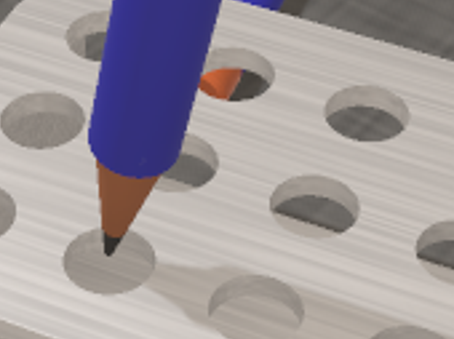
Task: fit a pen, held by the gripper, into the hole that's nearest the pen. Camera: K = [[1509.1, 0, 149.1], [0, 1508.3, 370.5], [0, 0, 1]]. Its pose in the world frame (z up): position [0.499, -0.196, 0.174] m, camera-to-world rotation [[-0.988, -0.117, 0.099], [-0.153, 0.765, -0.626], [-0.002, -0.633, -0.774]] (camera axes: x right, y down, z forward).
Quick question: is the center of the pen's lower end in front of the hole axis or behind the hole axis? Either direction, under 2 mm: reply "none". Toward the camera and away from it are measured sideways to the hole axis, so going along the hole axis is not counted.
none
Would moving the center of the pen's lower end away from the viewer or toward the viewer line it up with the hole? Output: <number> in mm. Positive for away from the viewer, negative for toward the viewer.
0
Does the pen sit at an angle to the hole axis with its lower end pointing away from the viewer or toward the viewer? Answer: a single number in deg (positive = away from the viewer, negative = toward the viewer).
9
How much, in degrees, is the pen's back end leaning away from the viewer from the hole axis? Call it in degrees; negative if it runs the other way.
-9
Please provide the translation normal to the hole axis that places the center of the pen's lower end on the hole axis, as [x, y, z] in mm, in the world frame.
[0.0, -0.1, 0.0]
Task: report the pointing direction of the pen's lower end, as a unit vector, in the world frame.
[0.18, -0.13, -0.98]
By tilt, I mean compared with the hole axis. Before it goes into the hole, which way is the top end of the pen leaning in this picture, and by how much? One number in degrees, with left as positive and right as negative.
-9°
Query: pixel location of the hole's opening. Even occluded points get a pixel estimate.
[109, 260]
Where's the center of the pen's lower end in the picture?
[108, 252]
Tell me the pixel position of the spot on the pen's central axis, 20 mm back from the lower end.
[132, 147]
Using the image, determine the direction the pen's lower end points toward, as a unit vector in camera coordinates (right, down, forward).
[-0.15, 0.50, 0.85]
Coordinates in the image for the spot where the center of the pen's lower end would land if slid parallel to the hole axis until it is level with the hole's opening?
[109, 260]
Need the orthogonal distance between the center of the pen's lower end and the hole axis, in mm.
0 mm
